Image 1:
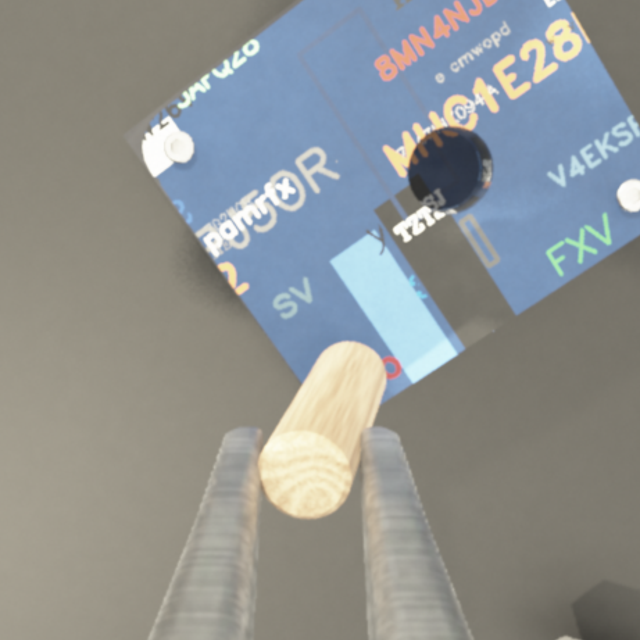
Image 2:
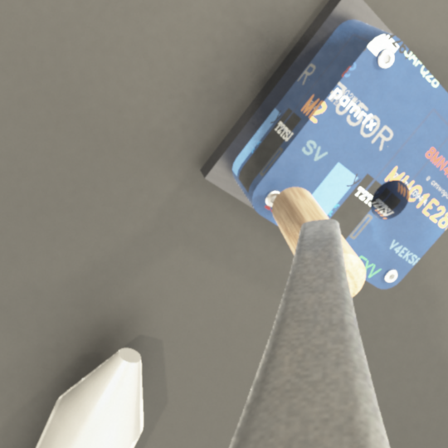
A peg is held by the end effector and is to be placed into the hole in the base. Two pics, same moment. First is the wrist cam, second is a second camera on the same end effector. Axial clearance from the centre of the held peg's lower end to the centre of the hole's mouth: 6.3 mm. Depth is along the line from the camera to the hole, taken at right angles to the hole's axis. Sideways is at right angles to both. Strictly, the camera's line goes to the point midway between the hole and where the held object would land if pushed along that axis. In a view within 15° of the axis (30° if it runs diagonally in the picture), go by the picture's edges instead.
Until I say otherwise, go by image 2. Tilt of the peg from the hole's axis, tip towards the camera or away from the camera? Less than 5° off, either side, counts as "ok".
away
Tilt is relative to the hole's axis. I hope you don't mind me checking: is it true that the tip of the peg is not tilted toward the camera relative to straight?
Yes
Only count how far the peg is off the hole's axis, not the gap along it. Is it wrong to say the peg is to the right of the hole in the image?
Yes
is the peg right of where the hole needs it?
no
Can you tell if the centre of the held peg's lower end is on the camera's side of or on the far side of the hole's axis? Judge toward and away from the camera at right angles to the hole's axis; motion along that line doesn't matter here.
camera's side
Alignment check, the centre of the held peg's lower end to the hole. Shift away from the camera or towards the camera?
away
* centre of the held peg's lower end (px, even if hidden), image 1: (350, 375)
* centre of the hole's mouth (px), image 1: (450, 170)
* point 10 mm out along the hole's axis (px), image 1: (457, 170)
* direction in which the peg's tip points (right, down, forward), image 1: [0.18, -0.37, 0.91]
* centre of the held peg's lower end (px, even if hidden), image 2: (292, 206)
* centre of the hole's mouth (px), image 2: (390, 200)
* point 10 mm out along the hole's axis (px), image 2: (408, 216)
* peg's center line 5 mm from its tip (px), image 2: (297, 214)
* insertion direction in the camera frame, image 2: [-0.40, -0.51, 0.76]
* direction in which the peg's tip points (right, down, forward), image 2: [-0.28, -0.44, 0.85]
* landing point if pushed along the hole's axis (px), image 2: (284, 195)
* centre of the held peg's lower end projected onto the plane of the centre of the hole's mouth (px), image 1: (351, 366)
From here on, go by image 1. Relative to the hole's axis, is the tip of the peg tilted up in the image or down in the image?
up
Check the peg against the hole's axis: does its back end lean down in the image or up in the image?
down
